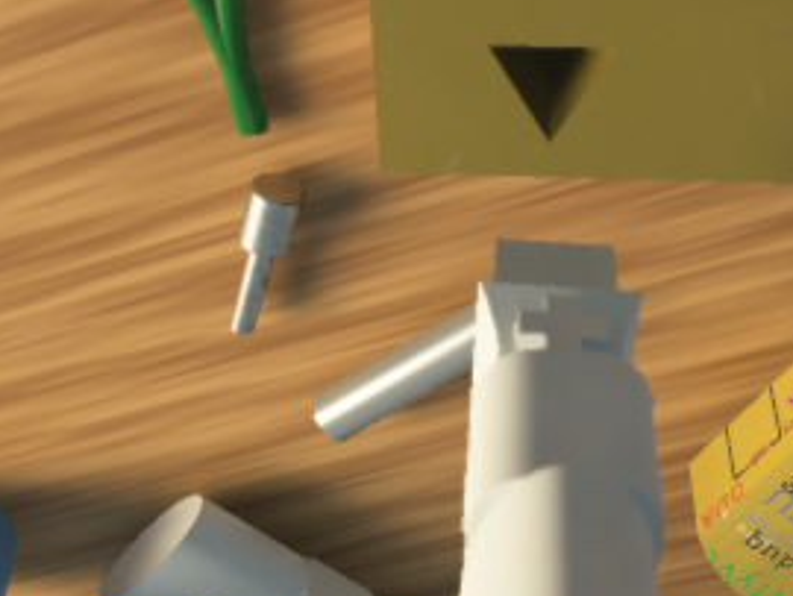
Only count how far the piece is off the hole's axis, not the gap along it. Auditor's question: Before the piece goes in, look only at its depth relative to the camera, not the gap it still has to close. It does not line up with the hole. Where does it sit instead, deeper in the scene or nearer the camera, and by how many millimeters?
Deeper in the scene, 15.7 mm
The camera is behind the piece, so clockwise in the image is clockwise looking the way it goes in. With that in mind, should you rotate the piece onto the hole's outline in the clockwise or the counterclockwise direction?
Rotate it in the counterclockwise direction.
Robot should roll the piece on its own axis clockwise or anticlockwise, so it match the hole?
anticlockwise
